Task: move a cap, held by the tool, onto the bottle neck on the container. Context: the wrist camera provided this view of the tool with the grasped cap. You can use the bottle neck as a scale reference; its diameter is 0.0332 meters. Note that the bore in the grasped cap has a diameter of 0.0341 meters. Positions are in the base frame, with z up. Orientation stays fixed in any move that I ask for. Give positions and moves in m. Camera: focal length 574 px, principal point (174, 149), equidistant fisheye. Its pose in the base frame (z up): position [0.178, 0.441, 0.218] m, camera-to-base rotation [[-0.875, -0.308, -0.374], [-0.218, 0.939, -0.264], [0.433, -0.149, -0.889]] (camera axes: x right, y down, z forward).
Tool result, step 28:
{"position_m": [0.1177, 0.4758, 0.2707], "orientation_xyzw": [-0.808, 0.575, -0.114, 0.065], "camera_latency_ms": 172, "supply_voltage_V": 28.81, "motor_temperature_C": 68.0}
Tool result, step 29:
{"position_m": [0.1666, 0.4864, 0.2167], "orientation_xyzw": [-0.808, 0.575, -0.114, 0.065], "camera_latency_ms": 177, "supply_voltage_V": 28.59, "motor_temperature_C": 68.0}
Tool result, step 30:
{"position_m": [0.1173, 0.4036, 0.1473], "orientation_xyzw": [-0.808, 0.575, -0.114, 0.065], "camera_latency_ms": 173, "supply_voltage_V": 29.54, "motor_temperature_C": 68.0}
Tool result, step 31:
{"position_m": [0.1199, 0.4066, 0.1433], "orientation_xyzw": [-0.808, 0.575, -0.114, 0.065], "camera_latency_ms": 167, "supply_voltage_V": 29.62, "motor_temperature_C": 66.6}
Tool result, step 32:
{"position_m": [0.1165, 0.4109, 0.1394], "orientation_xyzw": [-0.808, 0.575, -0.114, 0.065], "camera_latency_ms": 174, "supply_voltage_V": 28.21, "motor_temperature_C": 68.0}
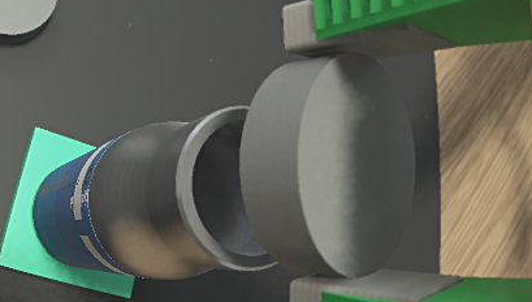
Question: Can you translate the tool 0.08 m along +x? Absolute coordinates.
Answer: [0.1965, 0.4109, 0.1394]

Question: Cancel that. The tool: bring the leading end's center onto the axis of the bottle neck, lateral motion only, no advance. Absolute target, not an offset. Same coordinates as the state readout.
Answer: [0.1203, 0.4148, 0.1394]
